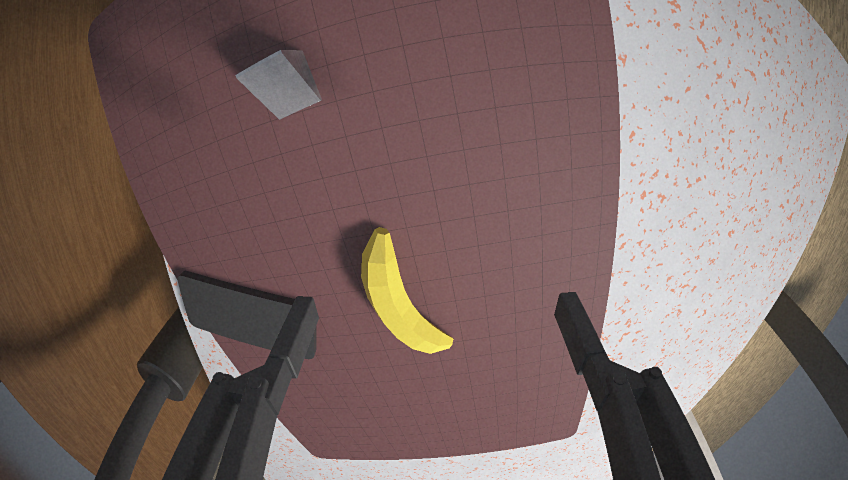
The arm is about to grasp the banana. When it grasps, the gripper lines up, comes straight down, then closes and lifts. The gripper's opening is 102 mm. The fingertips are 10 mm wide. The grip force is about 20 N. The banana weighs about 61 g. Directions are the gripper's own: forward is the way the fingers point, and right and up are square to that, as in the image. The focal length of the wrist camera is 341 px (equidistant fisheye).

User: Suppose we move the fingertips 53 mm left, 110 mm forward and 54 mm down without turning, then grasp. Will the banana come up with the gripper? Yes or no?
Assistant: Yes
